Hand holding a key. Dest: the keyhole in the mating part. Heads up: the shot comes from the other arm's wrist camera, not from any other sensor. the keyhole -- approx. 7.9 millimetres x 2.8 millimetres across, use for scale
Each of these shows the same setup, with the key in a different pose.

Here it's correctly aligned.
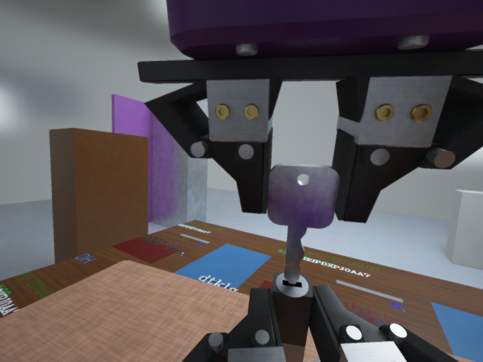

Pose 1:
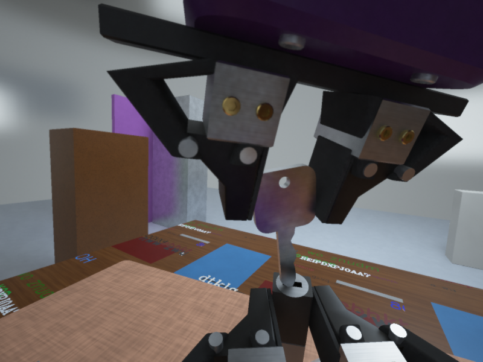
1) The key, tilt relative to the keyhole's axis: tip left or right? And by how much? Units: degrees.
Right, 6.9°
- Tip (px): (289, 284)
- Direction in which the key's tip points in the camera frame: [0.12, 0.93, 0.34]
